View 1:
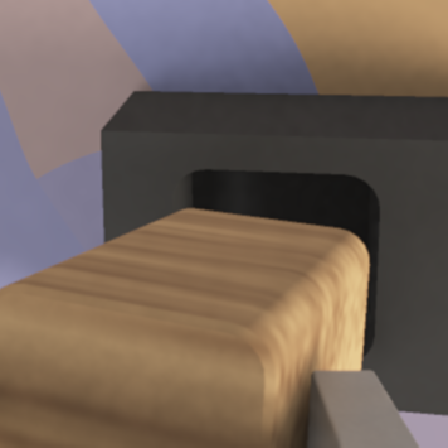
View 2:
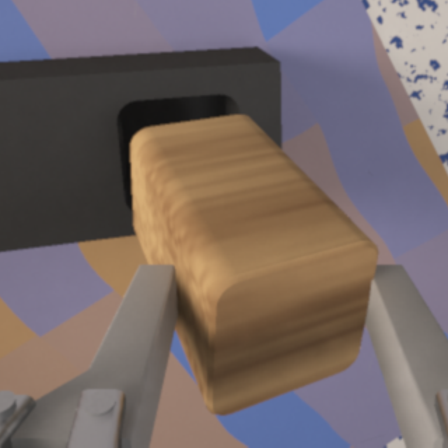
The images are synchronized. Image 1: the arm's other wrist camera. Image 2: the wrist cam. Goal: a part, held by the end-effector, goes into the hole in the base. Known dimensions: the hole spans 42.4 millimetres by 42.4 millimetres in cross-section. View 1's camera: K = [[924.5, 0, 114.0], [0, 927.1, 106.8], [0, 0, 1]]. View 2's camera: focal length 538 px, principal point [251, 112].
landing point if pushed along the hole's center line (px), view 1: [264, 272]
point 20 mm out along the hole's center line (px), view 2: [187, 176]
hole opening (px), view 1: [273, 268]
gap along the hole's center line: 22 mm
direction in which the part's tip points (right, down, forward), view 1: [0.41, -0.05, 0.91]
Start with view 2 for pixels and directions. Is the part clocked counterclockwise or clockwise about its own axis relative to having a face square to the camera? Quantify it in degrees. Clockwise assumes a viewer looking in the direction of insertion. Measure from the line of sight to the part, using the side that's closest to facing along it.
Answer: clockwise, 28.1°
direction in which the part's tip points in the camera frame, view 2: [-0.41, -0.40, 0.82]
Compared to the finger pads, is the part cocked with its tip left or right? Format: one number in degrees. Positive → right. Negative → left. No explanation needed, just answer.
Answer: -24.5
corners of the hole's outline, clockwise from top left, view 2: [114, 102], [239, 92], [243, 203], [126, 217]
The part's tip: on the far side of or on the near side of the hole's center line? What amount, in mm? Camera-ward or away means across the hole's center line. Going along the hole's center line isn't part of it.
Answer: near side, 1 mm
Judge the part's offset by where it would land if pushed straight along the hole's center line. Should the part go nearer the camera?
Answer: No
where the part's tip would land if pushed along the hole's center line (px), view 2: [187, 152]
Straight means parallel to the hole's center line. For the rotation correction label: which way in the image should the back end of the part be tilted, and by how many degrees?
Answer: Left, 10.3°
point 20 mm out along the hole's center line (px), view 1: [268, 310]
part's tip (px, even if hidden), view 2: [193, 175]
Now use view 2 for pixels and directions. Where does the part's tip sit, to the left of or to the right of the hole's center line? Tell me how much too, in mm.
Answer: right, 2 mm
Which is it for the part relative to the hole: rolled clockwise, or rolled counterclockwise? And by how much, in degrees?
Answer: clockwise, 1.7°
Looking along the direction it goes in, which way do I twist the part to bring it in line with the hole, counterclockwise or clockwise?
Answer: Twist it 1.7° counterclockwise.
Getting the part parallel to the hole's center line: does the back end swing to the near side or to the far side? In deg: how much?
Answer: near side, 12.8°
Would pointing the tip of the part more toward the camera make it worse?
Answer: Yes
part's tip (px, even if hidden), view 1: [258, 320]
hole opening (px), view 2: [182, 155]
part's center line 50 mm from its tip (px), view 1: [160, 412]
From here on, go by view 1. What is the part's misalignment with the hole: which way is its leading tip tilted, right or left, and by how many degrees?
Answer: Right, 13.4 degrees
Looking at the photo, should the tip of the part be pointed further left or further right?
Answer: It should be pointed further left.
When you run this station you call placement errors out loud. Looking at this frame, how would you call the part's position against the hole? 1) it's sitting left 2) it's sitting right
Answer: 1
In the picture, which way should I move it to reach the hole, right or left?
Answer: right
